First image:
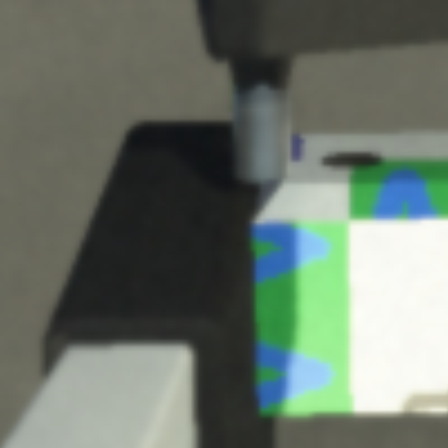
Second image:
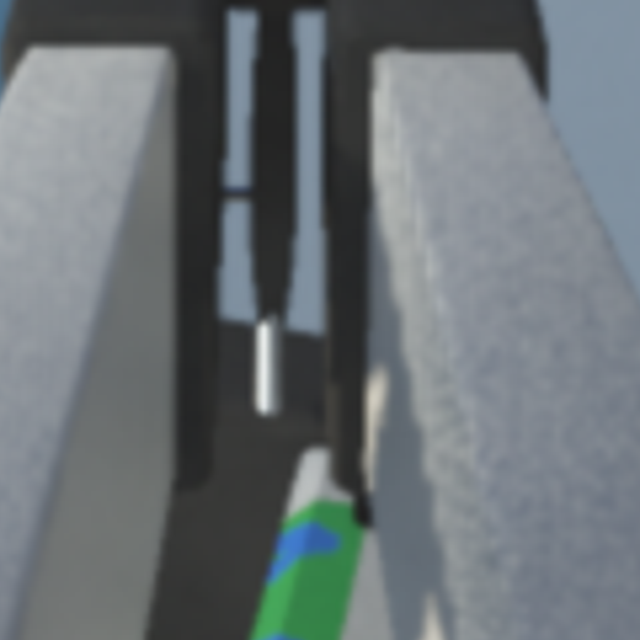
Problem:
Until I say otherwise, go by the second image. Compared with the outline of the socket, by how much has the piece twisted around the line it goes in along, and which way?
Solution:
Anticlockwise, 11°.
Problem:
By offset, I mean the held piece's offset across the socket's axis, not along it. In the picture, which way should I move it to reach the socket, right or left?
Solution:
right
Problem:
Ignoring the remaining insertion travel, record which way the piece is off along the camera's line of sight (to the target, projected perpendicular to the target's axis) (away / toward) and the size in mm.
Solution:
Away, 6.6 mm
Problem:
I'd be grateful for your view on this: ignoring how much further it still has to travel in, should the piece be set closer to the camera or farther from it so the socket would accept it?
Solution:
closer
